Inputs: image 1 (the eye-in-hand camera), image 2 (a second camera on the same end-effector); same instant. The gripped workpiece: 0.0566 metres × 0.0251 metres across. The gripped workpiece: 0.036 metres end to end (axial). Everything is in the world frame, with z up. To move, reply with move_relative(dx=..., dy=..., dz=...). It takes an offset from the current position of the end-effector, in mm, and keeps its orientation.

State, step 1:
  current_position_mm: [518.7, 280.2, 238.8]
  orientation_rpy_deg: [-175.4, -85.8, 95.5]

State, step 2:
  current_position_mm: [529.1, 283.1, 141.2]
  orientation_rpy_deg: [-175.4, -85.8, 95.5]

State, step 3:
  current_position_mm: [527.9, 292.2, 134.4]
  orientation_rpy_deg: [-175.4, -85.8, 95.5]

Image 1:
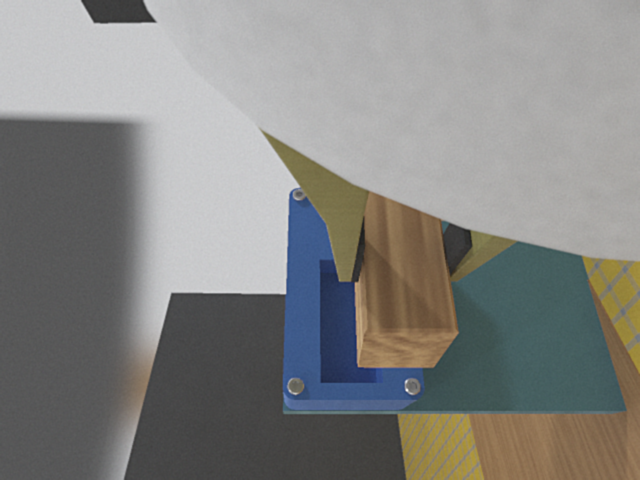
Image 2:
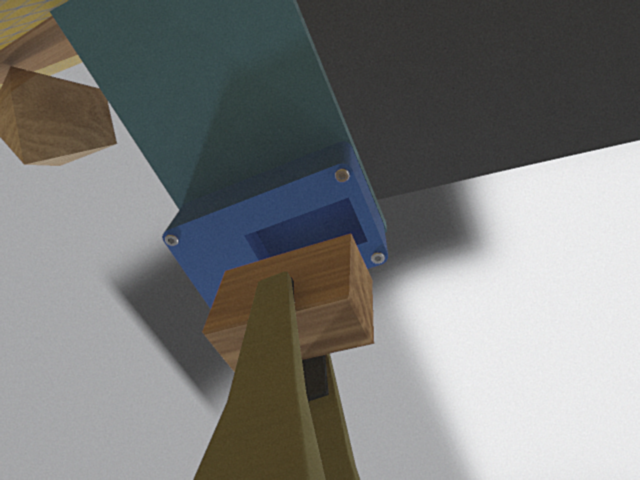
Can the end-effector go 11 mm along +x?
move_relative(dx=11.0, dy=0.0, dz=0.0)

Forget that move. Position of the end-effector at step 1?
[518.7, 280.2, 238.8]
